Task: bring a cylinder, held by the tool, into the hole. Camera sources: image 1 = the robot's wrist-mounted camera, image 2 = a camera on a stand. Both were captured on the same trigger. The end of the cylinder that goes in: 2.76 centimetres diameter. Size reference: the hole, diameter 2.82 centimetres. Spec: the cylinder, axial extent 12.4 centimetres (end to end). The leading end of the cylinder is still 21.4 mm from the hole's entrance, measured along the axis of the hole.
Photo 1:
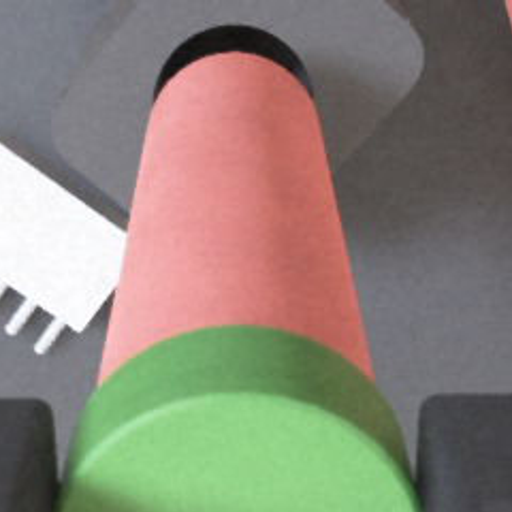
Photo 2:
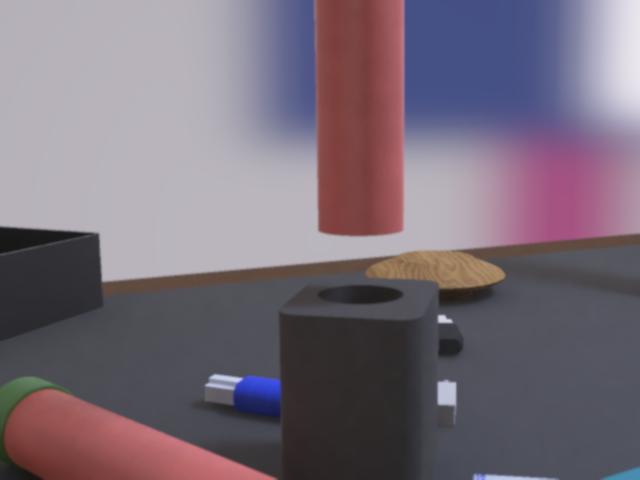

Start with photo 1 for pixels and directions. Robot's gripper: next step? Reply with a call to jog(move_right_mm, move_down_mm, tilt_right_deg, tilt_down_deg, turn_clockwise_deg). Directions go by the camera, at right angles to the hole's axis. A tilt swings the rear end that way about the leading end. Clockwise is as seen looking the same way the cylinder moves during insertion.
jog(0.0, 0.3, 0, 0, 0)
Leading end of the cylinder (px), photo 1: (233, 141)
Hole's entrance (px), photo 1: (233, 109)
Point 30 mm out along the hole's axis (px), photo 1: (234, 159)
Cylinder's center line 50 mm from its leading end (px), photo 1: (234, 250)
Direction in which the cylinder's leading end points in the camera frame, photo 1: [0.00, -0.51, 0.86]
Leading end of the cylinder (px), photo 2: (360, 229)
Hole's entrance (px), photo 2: (360, 294)
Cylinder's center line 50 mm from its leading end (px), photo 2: (359, 71)
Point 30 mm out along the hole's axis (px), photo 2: (360, 202)
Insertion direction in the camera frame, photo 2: [0.02, 0.99, 0.16]
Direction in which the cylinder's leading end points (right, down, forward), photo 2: [0.02, 0.99, 0.16]
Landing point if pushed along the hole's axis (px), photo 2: (361, 294)
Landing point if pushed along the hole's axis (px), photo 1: (233, 107)
